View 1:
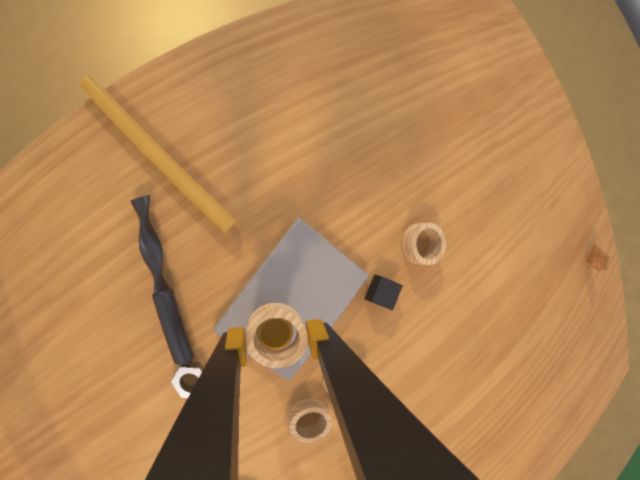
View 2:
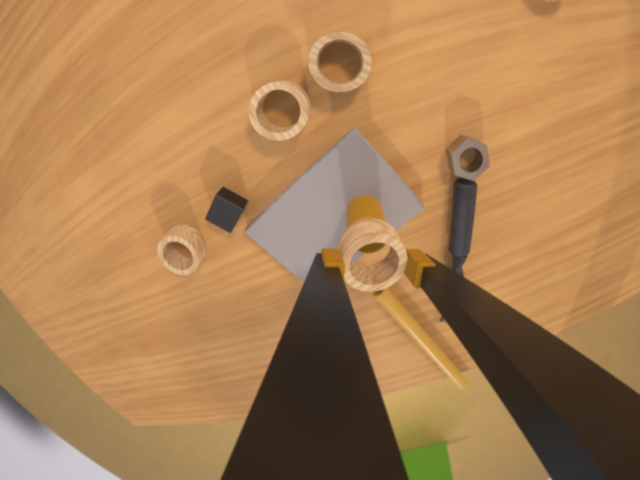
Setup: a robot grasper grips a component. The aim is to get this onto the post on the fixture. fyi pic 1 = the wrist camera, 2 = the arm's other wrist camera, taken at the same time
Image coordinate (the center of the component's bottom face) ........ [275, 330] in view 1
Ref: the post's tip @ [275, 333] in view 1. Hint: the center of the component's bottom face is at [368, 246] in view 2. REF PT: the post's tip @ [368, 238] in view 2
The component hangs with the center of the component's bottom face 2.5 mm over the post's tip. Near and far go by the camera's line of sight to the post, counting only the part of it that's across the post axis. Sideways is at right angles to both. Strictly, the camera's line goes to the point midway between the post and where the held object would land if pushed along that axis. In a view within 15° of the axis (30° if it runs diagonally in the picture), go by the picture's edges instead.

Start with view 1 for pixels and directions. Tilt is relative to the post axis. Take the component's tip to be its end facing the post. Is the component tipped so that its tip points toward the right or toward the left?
Its tip points toward the right.
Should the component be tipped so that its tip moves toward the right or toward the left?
Its tip should move toward the left.
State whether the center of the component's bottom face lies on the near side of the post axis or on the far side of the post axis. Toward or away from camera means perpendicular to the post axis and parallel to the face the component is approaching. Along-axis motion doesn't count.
near side
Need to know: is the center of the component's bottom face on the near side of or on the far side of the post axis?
near side
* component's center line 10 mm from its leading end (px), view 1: [276, 337]
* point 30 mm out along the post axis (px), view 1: [286, 355]
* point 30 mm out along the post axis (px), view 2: [374, 280]
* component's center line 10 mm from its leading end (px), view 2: [372, 259]
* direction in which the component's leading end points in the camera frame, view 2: [-0.06, -0.49, 0.87]
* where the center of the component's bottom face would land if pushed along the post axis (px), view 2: [367, 243]
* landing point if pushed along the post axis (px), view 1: [274, 328]
